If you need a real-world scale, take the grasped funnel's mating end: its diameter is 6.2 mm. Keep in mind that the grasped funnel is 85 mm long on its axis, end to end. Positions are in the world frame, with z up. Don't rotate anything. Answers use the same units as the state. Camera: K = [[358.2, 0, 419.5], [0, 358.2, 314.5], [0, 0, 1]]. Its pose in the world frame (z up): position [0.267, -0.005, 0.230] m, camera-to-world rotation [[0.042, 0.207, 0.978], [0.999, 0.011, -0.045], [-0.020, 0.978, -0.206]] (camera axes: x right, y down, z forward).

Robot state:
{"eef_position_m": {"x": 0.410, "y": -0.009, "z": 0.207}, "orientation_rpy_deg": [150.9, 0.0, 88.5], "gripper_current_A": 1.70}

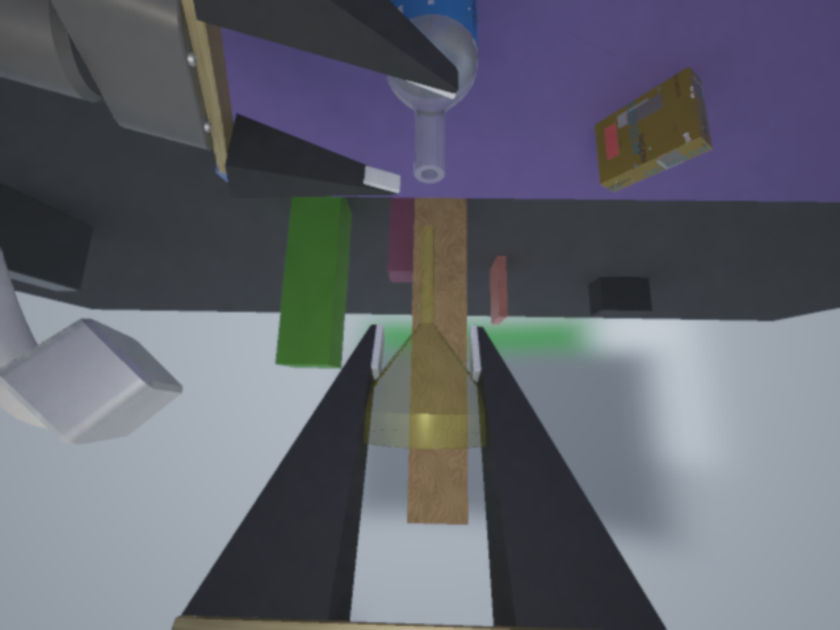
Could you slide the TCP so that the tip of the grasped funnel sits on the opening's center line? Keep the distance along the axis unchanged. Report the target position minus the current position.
{"x": 0.000, "y": 0.000, "z": 0.000}
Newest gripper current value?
1.70 A
